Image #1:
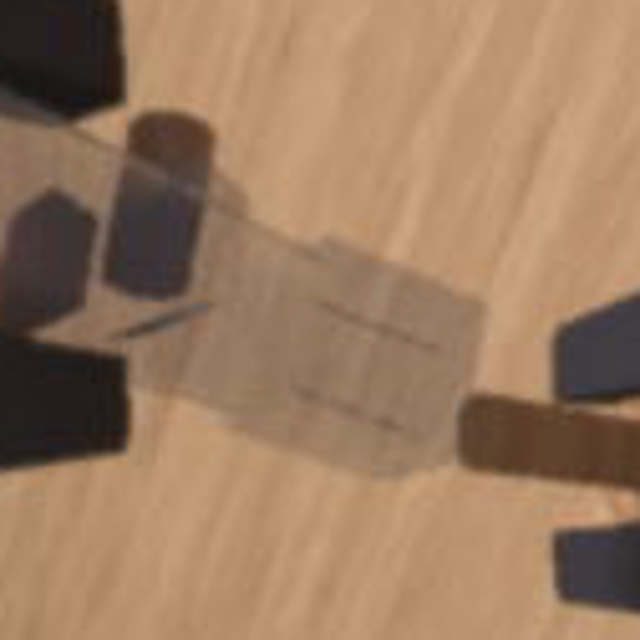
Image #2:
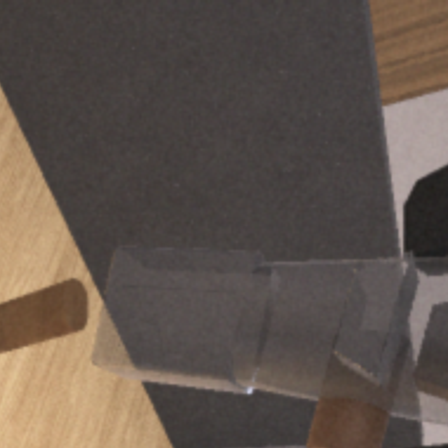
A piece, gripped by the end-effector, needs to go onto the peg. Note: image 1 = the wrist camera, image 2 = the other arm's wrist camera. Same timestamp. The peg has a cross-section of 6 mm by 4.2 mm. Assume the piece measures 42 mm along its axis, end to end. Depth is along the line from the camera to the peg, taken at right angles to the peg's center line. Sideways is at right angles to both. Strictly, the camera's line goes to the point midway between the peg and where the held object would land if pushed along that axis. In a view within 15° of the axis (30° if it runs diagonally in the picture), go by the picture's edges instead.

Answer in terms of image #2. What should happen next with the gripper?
Swing the piece's back end 19.1° toward the top of the picture and 9.6° to the near side, pivoting on its leading end. Move the piece 2.5 mm toward the top of the picture. Then push it straight on.
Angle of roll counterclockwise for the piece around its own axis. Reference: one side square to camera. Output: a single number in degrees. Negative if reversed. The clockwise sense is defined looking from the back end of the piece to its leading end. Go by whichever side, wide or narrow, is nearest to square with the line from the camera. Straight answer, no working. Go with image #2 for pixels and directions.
-10.5
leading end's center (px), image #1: (430, 394)
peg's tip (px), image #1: (480, 432)
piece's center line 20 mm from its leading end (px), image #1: (206, 307)
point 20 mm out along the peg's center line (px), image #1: (315, 407)
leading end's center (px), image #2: (119, 315)
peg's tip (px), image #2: (76, 304)
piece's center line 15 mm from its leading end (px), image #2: (260, 327)
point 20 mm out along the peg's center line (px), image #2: (241, 252)
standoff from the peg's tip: 5.4 mm
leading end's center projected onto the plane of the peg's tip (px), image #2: (80, 326)
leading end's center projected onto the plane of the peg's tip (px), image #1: (471, 401)
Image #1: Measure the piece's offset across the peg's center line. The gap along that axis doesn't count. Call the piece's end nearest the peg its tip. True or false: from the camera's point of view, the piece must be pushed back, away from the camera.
False
